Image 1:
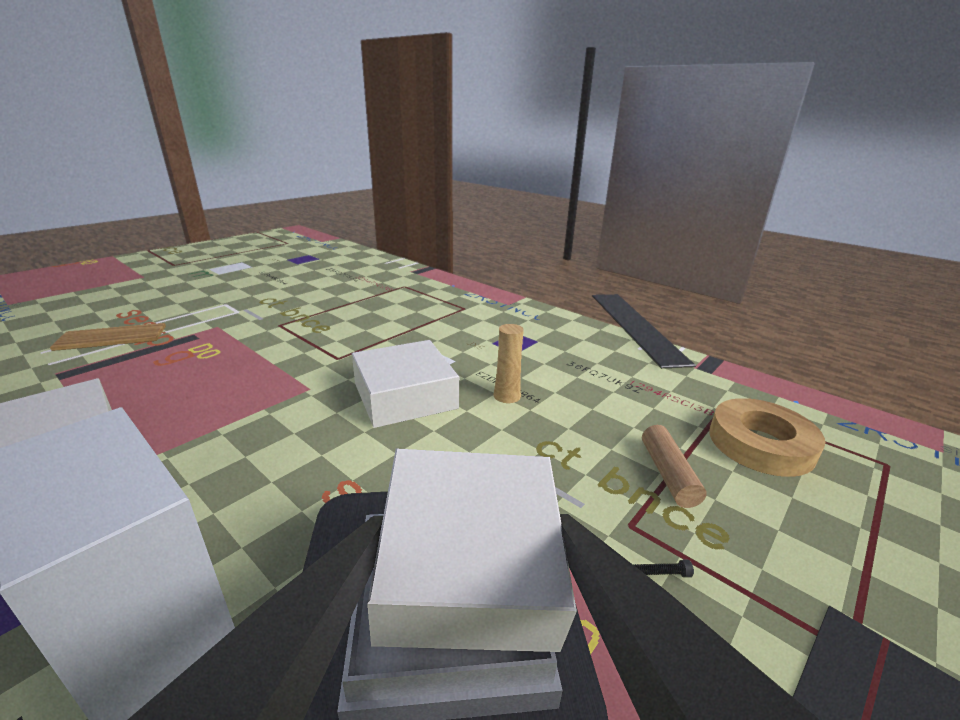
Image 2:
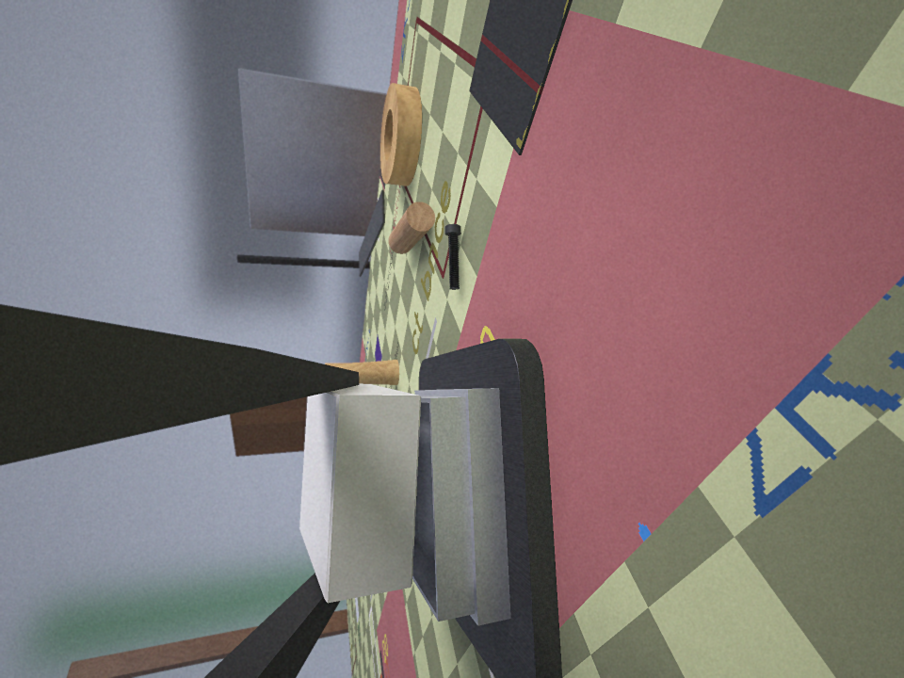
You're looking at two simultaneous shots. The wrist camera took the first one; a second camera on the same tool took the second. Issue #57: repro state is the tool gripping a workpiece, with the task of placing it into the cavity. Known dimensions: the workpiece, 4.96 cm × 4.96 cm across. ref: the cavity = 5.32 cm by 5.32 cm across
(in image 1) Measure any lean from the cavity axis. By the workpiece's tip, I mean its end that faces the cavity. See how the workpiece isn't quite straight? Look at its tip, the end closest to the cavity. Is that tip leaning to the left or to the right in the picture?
Left

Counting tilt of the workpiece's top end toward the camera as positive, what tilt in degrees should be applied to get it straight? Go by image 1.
-7°

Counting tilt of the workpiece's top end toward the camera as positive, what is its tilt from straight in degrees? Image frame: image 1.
7°

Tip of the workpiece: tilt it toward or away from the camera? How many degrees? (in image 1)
Toward, 7°

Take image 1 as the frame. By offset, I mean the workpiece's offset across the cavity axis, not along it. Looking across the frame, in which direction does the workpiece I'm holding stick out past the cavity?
To the right.

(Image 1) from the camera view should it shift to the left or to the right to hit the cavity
to the left

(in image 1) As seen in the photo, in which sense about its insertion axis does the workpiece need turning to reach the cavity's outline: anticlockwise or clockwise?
anticlockwise

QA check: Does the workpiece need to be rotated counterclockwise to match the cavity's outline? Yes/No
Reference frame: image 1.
Yes
